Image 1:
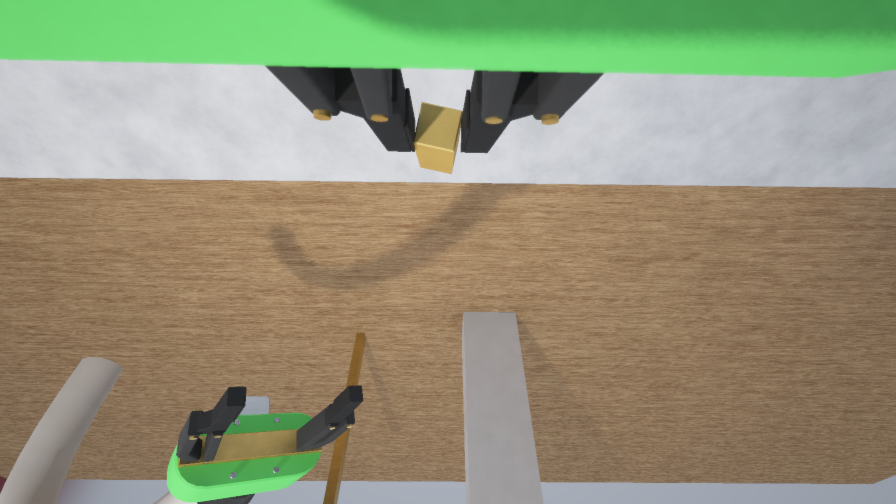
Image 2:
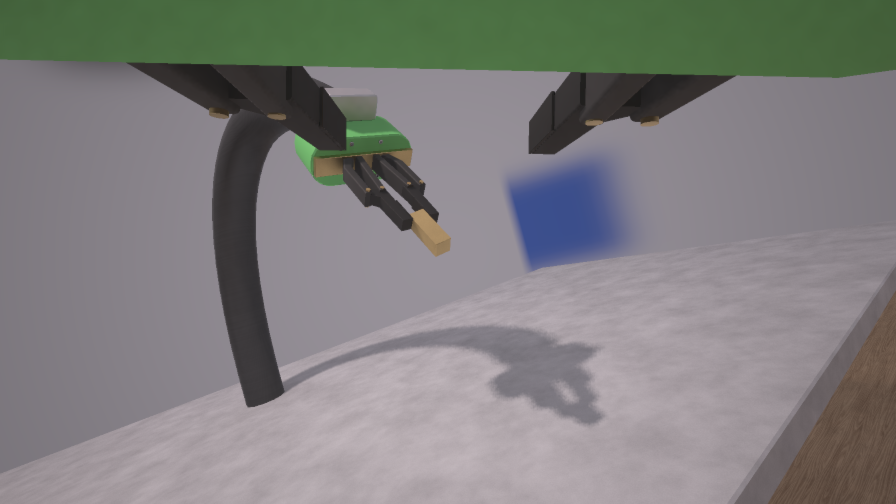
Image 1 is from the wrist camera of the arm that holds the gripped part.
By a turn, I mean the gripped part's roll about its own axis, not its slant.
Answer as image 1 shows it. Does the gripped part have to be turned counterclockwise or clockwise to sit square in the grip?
counterclockwise
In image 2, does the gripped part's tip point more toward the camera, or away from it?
toward
